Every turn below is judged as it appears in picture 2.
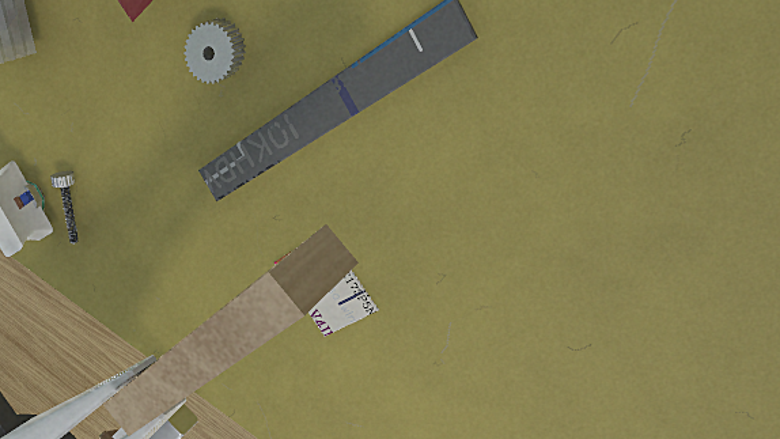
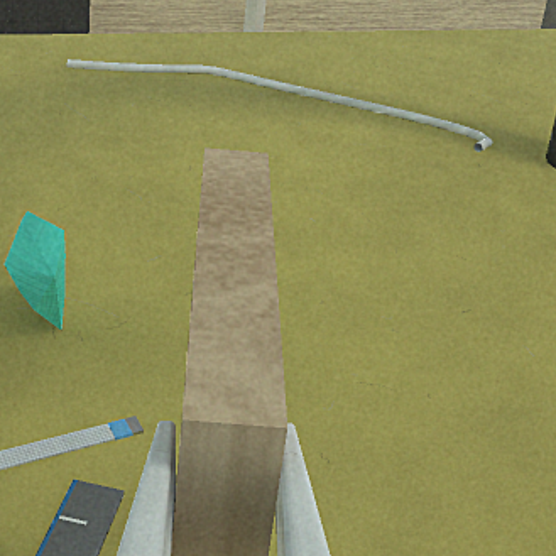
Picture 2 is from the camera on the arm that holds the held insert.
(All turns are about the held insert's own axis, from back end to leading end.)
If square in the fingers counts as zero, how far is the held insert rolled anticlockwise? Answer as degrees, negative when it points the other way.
-4
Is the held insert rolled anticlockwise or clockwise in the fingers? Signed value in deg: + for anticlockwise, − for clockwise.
-4
